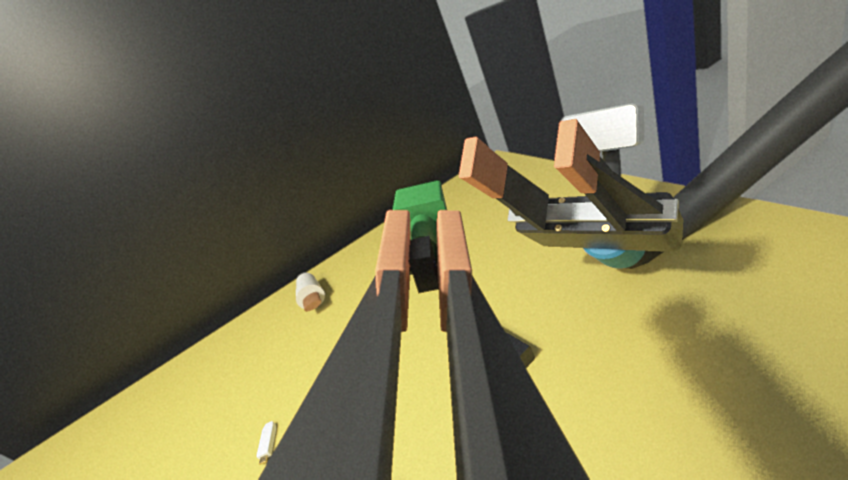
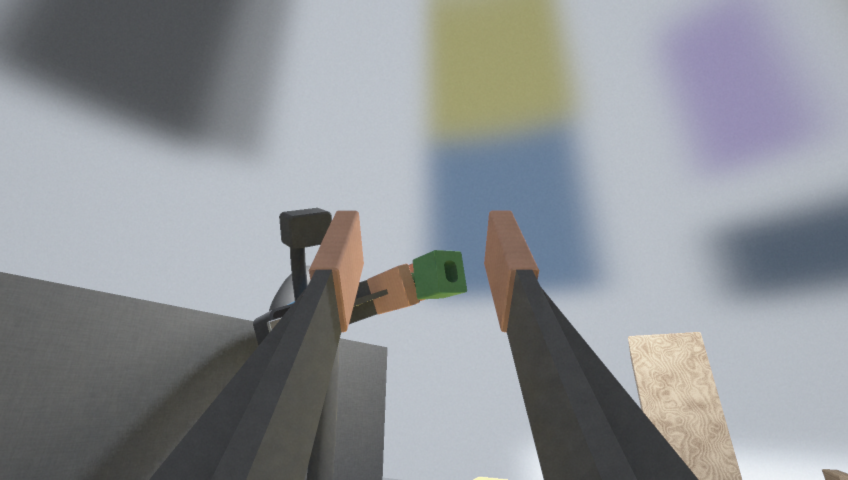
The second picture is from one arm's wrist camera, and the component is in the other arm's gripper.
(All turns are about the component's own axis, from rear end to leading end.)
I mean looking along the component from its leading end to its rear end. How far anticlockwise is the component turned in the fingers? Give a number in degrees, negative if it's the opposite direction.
-14
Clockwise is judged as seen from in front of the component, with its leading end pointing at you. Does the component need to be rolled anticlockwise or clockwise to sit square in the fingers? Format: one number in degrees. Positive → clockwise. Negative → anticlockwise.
-14
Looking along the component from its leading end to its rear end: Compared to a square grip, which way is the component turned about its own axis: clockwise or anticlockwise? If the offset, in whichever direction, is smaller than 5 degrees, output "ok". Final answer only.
clockwise
